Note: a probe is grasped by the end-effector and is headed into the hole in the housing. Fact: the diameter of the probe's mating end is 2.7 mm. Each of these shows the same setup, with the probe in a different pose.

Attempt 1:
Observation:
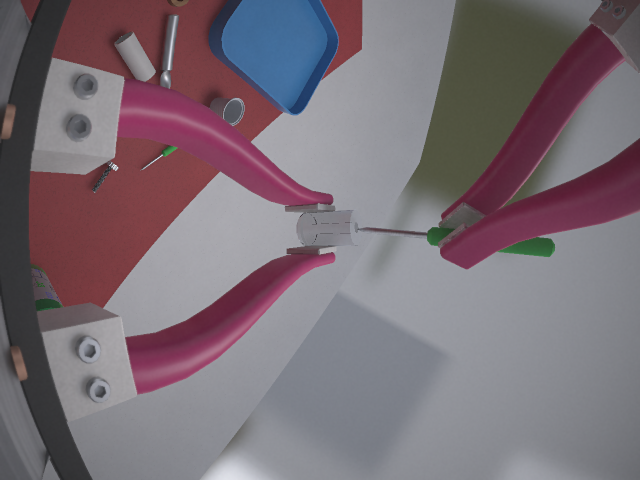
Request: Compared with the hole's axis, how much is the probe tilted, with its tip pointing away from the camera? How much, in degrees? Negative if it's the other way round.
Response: -4

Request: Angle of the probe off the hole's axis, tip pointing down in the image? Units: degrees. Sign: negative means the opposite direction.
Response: -7

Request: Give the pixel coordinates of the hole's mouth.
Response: [356, 227]

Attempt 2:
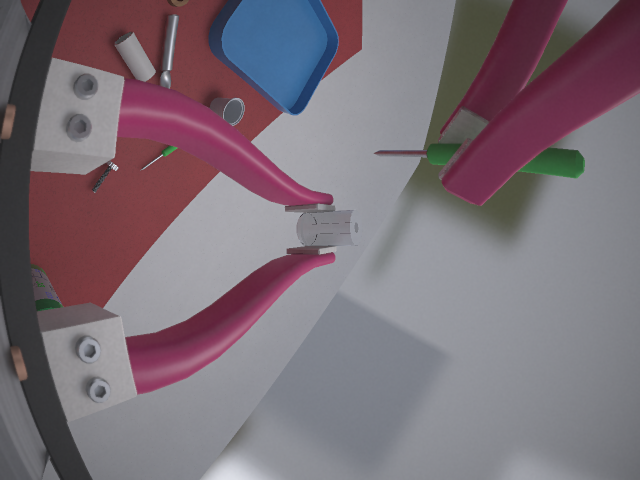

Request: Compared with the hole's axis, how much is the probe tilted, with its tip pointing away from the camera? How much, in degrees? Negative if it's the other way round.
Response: 31

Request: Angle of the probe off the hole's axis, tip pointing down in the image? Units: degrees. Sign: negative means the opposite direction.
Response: -8

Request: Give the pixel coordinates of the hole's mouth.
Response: [356, 227]

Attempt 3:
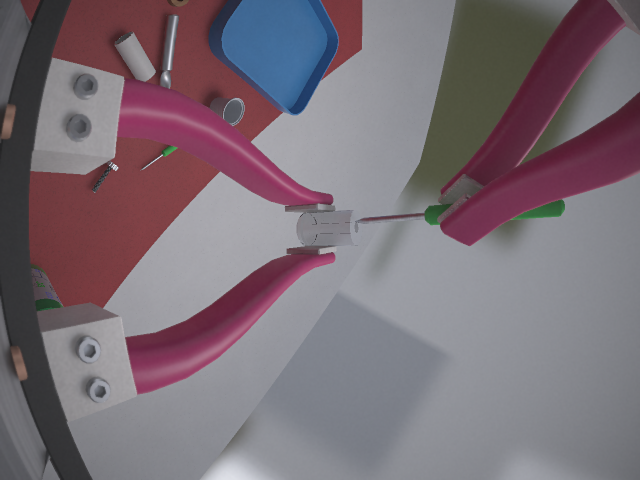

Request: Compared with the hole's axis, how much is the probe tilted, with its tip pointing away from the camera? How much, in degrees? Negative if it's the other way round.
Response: 3

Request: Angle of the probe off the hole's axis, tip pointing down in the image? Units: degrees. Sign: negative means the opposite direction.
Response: 2

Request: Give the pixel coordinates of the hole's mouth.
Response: [356, 227]

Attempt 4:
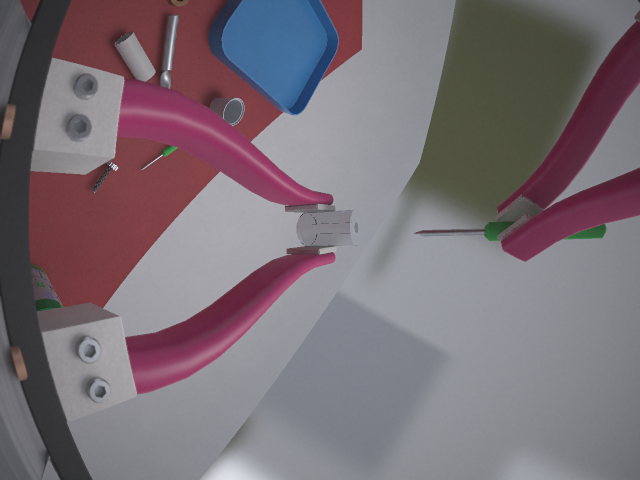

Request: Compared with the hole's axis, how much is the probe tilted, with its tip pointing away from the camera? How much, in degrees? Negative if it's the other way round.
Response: 0

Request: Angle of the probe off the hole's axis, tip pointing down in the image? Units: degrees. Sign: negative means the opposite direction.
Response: 0

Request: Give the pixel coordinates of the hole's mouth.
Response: [356, 227]

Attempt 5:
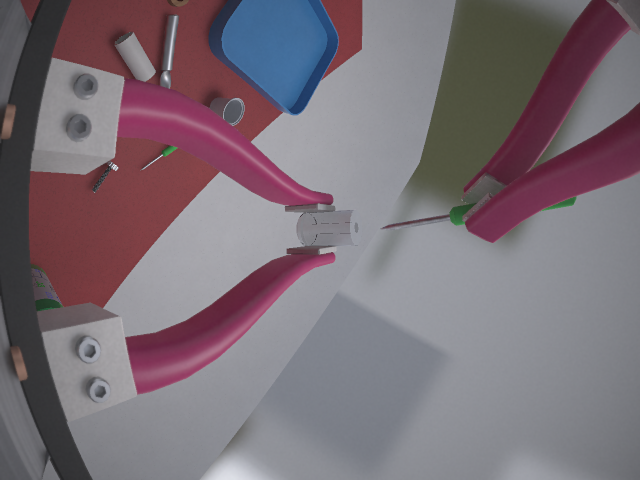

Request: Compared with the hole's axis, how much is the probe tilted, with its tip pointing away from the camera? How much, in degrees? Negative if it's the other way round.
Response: -1

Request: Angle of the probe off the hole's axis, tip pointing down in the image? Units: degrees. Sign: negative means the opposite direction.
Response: 8

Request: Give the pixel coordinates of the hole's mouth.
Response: [356, 227]

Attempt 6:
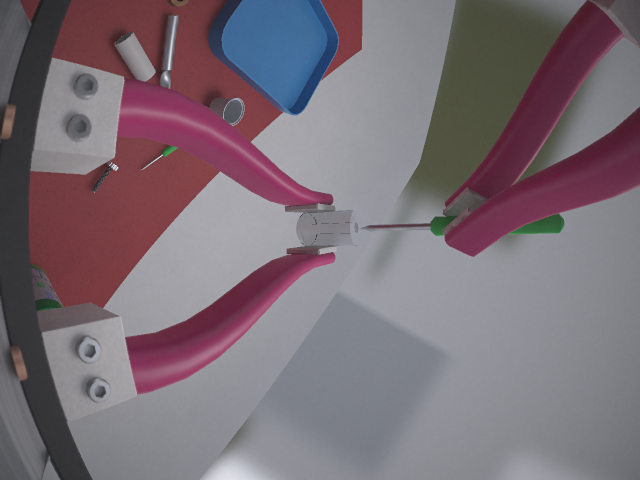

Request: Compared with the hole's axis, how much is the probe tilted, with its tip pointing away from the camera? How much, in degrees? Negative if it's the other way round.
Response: 0

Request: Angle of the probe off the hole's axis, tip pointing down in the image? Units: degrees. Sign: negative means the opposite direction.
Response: 0

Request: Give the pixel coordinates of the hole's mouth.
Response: [356, 227]

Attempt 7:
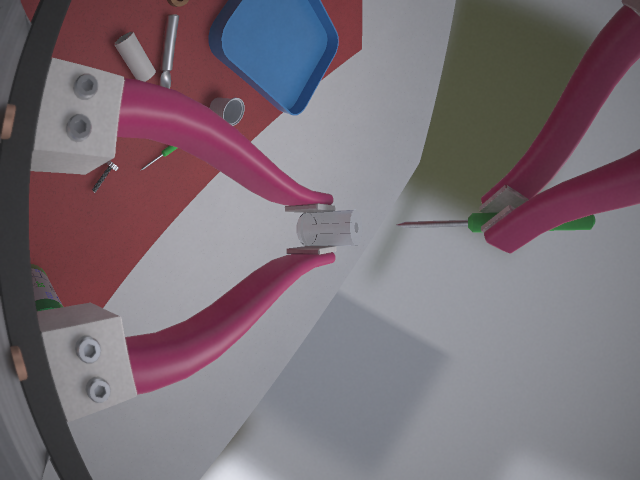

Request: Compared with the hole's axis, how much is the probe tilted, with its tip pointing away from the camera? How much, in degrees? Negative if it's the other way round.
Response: 0

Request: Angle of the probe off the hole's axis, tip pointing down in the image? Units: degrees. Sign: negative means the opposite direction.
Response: 0

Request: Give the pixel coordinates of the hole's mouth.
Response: [356, 227]
